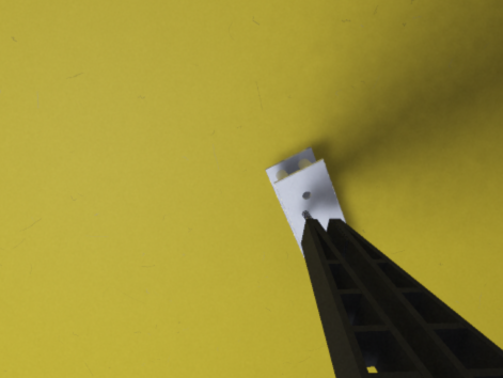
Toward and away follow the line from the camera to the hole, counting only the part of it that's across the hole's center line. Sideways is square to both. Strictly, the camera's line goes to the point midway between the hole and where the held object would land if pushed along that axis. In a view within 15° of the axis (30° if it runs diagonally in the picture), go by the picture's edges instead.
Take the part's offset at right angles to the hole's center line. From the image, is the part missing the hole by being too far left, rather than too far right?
Yes

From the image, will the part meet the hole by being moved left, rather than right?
No

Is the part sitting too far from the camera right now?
Yes
